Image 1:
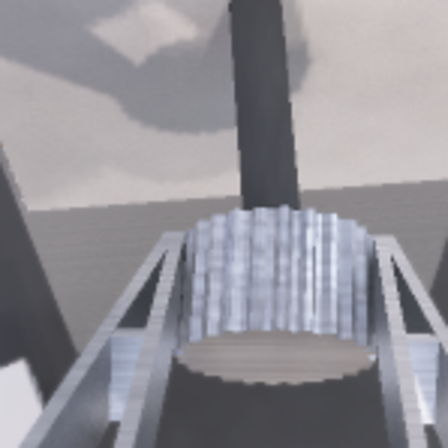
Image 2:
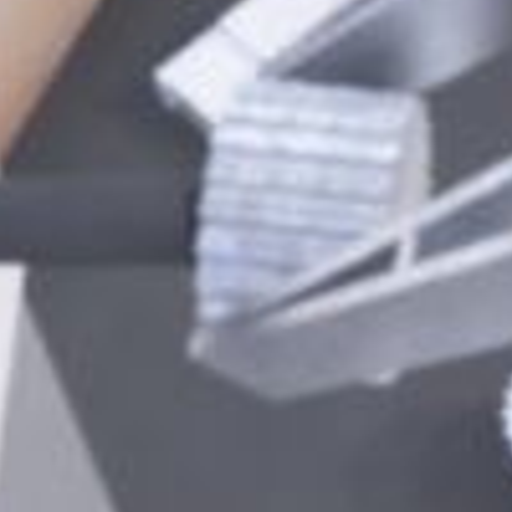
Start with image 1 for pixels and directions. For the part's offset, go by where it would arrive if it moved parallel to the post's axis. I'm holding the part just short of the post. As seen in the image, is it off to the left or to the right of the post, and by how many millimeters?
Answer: To the right, 0.8 mm

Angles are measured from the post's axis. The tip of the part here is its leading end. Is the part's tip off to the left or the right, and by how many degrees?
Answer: The right, 6°

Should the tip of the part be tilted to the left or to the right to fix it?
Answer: The tip should be tilted to the left.

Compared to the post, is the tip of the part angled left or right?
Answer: Right.
